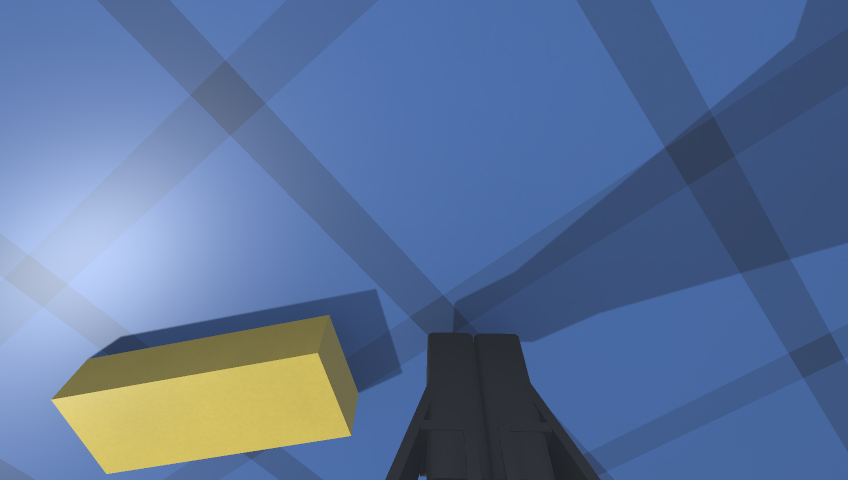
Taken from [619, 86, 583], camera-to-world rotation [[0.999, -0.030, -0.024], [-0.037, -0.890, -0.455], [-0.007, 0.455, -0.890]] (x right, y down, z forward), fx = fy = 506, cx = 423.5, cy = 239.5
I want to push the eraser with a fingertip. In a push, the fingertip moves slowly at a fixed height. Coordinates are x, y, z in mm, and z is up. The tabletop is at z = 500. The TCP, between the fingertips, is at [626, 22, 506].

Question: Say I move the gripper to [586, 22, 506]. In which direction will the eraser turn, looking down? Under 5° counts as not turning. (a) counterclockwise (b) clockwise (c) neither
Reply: a
